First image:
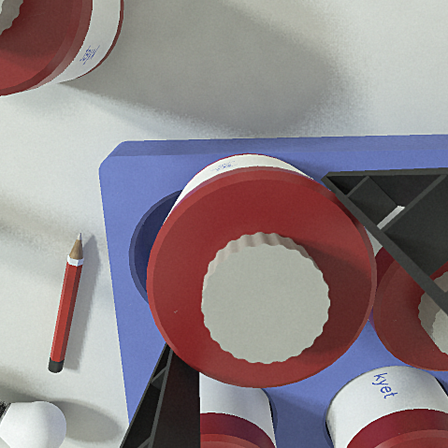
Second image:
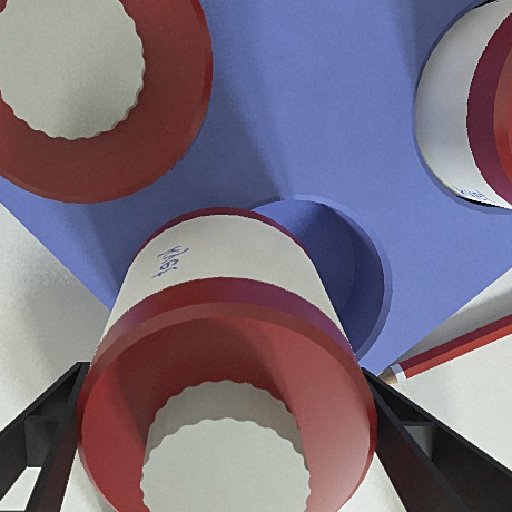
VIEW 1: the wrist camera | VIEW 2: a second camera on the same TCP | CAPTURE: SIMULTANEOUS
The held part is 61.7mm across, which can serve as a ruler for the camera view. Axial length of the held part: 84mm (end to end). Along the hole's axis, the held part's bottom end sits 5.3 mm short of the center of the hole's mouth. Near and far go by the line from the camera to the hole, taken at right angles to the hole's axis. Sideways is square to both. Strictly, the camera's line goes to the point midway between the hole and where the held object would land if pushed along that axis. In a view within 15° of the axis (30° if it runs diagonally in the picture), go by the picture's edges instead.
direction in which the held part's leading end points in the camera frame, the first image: [0.02, -0.27, 0.96]

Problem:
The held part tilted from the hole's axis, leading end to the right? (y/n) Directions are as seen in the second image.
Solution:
yes

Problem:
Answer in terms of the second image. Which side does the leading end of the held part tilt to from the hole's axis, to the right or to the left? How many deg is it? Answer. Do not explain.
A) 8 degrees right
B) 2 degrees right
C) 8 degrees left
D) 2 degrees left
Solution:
A

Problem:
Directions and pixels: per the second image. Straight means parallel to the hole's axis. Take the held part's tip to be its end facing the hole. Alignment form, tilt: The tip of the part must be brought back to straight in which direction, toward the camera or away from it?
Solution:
The tip must be brought back 3° away from the camera.

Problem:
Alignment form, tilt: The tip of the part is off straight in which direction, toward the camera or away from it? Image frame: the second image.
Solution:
The tip is off straight by 3° toward the camera.

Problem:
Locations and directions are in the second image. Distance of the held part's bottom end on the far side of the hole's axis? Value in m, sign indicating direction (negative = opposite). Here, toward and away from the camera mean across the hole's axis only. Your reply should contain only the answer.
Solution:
-0.0129

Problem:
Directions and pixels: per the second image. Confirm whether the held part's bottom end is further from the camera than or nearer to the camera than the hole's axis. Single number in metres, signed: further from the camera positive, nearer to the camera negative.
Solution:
-0.0129
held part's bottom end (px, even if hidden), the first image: [247, 229]
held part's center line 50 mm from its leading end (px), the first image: [255, 264]
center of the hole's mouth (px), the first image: [207, 261]
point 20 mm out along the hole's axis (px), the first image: [206, 283]
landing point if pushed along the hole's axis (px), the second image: [219, 294]
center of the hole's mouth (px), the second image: [291, 297]
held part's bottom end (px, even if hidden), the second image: [220, 299]
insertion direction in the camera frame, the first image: [0.00, -0.41, 0.91]
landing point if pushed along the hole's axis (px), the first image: [246, 224]
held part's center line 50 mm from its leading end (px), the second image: [222, 385]
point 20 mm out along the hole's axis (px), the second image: [306, 317]

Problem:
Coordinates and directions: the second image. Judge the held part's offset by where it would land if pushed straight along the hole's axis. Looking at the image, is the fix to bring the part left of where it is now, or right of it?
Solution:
The fix is to bring it right.

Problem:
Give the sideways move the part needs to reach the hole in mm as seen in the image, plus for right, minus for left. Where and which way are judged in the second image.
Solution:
+20.2 mm
